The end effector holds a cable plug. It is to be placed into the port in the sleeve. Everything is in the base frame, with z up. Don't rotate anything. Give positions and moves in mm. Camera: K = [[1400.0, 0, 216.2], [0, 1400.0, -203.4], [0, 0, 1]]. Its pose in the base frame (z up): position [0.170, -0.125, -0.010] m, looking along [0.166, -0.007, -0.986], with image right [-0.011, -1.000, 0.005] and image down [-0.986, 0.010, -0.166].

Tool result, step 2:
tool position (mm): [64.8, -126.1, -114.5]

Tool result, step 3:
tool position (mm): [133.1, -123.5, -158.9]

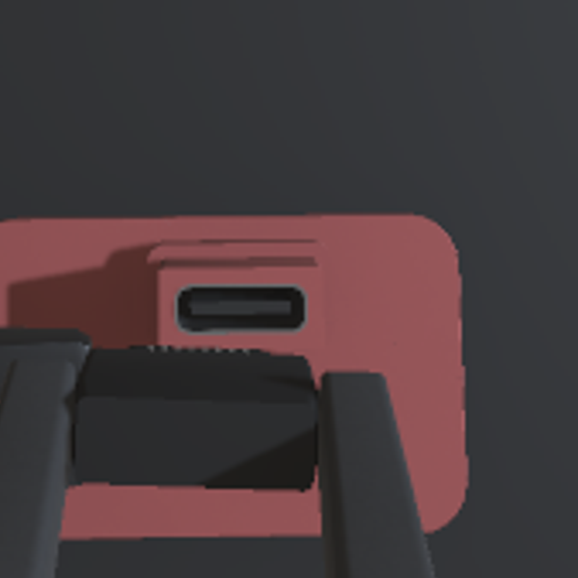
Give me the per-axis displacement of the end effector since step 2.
[68.3, 2.6, -44.4]
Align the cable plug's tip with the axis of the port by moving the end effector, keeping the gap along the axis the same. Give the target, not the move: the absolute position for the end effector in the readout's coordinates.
[133.0, -129.3, -158.9]
